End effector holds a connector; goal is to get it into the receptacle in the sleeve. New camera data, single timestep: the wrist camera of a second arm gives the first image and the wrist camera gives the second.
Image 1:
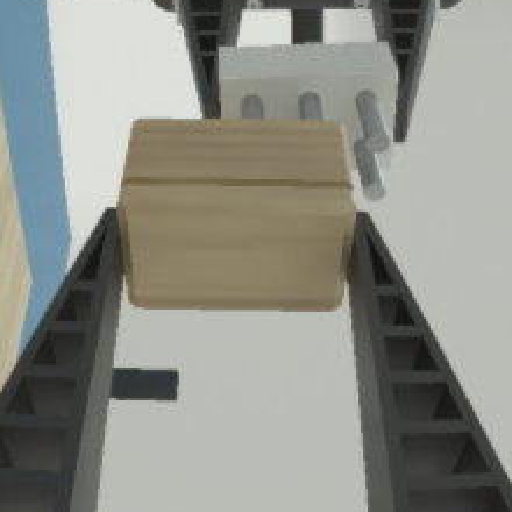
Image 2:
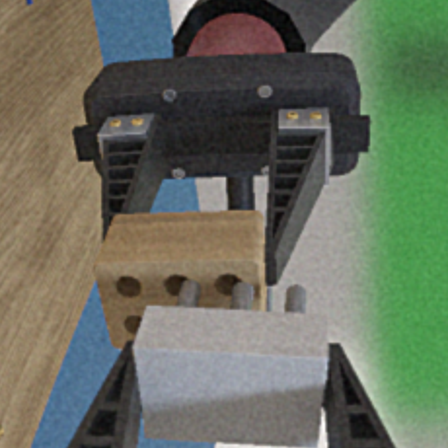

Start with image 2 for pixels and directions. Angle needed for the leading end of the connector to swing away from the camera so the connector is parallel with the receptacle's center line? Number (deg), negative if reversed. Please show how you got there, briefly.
Leading end at (243, 311)
30 mm back along its center line: (230, 399)
If it were straight, that would be at (234, 405)
The difference has a component of 5.2 px towards the camera
At about 3.43 px/mm, that's 5.2 / 3.43 = 1.5 mm
Its back end leans asin(1.5 / 30) = 3° that way, so its leading end points away from the camera
So: -3
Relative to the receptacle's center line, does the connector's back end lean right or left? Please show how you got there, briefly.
Leading end at (243, 311)
30 mm back along its center line: (230, 399)
If it were straight, that would be at (234, 405)
The difference has a component of 5.3 px left
At about 4.98 px/mm, that's 5.3 / 4.98 = 1.1 mm
Its back end leans asin(1.1 / 30) = 2° that way, so its leading end points right
So: Left
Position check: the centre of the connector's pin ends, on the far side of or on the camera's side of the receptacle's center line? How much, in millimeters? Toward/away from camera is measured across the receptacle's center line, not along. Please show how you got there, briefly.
Leading end at (243, 311), receptacle at (180, 307)
Gap along the axis ≈ 3.1 mm
Pushed straight in, it lands at (244, 303)
Its miss has a component of 13.6 px towards the camera
Scale that way ≈ 3.26 px/mm
Offset = 13.6 / 3.26 = 4.2 mm
So: Camera's side, 4.2 mm
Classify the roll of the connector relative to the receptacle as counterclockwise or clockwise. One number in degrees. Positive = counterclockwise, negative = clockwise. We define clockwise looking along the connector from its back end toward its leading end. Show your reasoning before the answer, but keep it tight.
Across its leading end, its midline runs from (185, 309) to (301, 314)
Matched to the receptacle, that would run from (186, 311) to (302, 312)
So it's rolled about 3° clockwise
So: -3
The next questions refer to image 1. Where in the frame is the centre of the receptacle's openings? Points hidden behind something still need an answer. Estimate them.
(237, 175)
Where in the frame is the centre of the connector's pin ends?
(316, 170)
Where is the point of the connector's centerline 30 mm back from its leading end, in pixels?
(303, 93)
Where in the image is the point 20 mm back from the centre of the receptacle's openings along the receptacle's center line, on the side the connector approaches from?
(238, 115)
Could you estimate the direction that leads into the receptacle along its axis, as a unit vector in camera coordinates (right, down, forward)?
[-0.01, 0.66, -0.75]
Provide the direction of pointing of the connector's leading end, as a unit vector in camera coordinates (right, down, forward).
[0.02, 0.62, -0.78]
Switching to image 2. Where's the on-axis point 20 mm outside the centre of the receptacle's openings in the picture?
(168, 364)
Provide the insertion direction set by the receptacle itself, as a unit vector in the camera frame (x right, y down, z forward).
[0.04, -0.69, 0.72]
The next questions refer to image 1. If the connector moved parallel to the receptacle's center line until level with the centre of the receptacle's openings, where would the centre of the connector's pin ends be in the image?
(317, 180)
